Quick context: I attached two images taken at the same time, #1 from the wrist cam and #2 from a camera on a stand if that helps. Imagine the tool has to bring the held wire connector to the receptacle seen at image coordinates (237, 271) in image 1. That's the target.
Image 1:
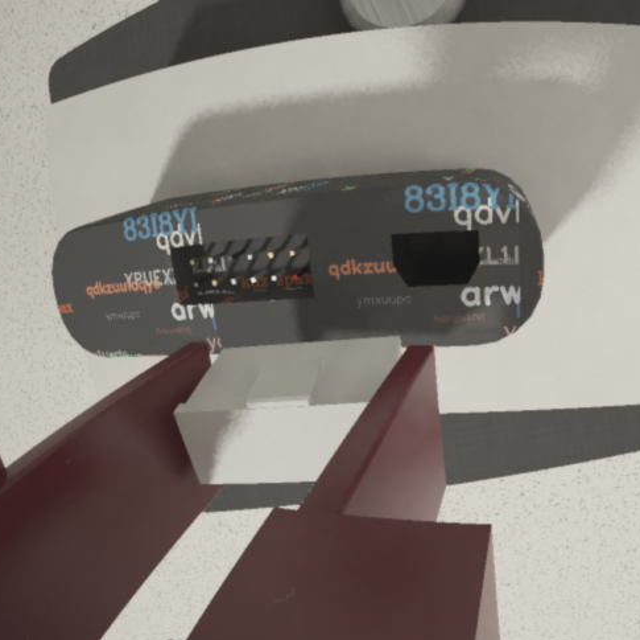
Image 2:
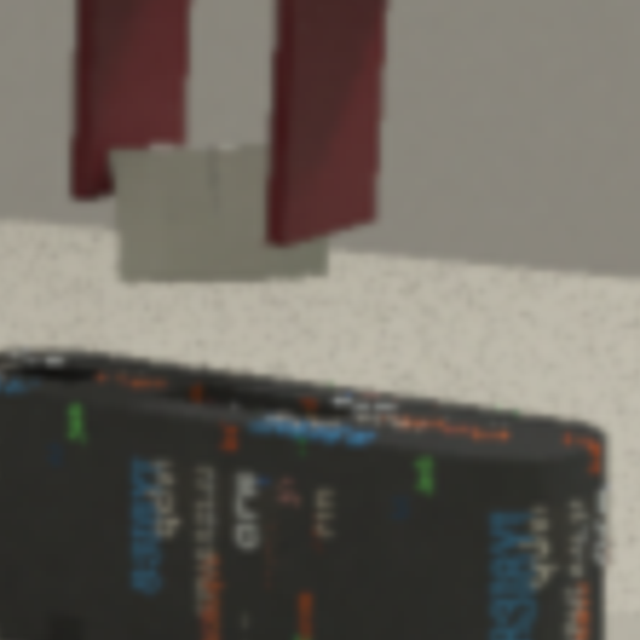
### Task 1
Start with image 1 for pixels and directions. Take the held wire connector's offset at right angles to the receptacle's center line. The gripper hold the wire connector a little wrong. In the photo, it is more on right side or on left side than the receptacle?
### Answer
Right side
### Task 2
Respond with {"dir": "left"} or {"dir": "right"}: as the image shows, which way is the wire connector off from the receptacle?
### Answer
{"dir": "right"}
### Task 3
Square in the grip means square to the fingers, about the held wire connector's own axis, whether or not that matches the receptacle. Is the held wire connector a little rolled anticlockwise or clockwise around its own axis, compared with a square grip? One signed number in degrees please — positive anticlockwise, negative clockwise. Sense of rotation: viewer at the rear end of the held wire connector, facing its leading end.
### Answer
-1
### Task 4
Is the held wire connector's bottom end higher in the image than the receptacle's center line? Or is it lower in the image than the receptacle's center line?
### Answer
Lower
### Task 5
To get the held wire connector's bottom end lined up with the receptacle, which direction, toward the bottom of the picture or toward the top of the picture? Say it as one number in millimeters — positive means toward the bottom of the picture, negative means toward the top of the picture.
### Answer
-14
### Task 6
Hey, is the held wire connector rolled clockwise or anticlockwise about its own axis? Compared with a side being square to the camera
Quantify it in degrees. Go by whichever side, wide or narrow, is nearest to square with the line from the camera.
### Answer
28° anticlockwise
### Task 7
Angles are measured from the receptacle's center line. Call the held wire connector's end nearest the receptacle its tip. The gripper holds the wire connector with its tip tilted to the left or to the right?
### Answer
The tip is tilted to the left.
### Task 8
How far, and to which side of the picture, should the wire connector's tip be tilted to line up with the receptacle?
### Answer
7° to the right
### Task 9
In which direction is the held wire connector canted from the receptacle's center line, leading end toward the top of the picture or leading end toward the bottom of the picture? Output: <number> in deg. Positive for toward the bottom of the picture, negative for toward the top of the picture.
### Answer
-4
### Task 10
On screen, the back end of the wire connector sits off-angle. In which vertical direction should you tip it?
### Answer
Up
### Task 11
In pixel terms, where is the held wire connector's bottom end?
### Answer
[314, 373]
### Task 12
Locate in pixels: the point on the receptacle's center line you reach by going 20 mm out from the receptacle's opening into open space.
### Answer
[179, 308]
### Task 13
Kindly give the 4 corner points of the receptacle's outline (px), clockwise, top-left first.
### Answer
[169, 247], [306, 233], [314, 297], [180, 306]
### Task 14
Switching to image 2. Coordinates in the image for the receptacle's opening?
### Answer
[262, 402]
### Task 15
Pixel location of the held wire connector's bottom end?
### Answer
[223, 279]
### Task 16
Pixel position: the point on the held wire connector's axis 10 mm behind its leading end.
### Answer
[220, 208]
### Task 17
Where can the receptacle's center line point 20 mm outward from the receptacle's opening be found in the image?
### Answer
[263, 255]
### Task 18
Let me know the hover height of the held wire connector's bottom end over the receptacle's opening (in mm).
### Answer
13
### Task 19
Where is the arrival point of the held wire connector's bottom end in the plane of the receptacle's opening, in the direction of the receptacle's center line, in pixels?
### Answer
[223, 371]
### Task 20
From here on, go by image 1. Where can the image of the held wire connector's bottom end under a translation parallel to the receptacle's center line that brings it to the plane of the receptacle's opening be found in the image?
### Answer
[336, 341]
